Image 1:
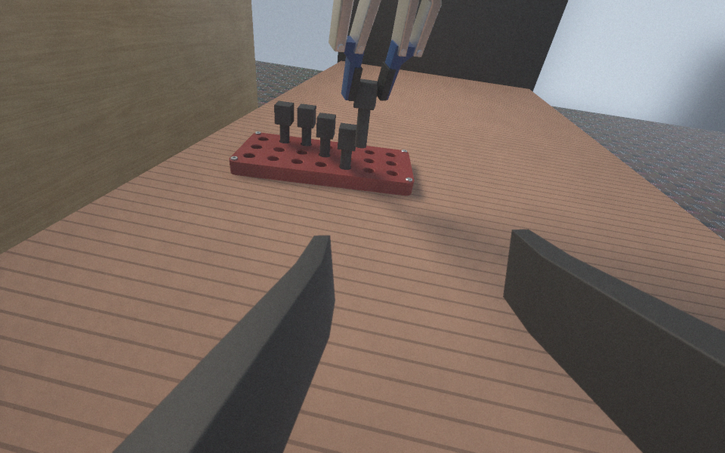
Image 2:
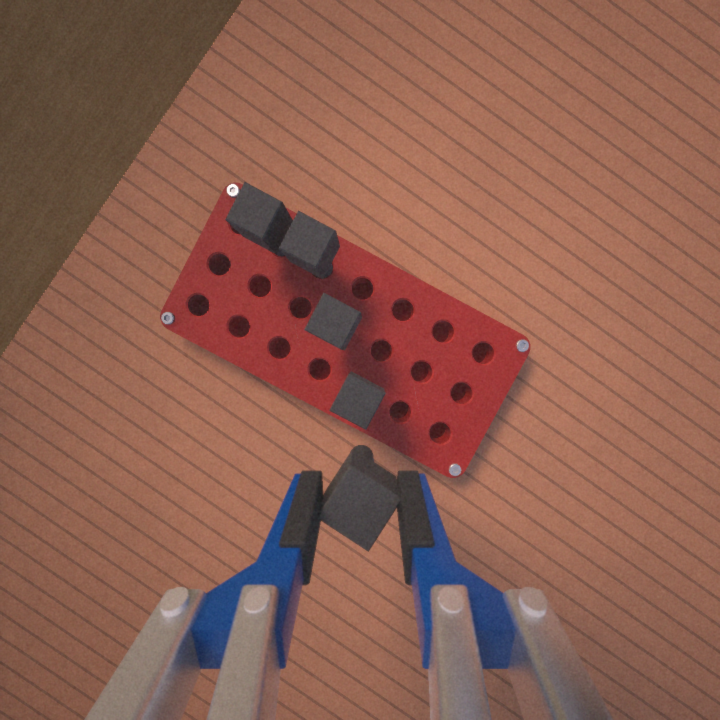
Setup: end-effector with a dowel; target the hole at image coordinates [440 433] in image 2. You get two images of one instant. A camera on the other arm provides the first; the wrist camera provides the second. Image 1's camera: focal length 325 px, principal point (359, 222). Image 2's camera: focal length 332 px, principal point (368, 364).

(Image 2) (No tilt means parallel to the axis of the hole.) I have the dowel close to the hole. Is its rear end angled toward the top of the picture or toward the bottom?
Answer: Top
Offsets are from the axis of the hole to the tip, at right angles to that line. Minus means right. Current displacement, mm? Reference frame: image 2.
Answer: 41 mm
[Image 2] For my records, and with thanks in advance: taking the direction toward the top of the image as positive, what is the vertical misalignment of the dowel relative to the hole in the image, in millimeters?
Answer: -3 mm
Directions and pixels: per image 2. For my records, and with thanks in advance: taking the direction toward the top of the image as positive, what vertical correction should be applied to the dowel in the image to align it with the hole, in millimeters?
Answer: +3 mm
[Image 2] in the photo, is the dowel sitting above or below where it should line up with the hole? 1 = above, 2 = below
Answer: 2
